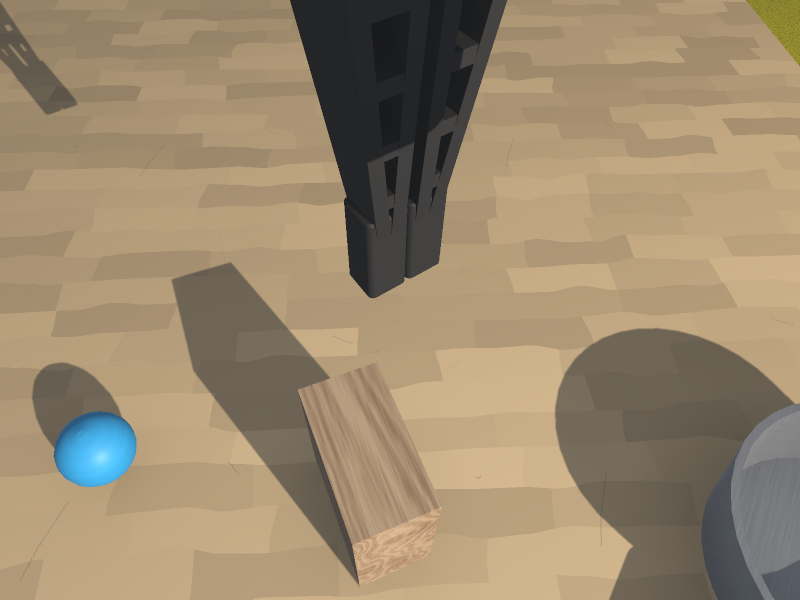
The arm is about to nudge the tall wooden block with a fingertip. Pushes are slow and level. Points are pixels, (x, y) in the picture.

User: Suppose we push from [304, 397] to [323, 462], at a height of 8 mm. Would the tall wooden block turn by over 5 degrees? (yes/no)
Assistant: yes
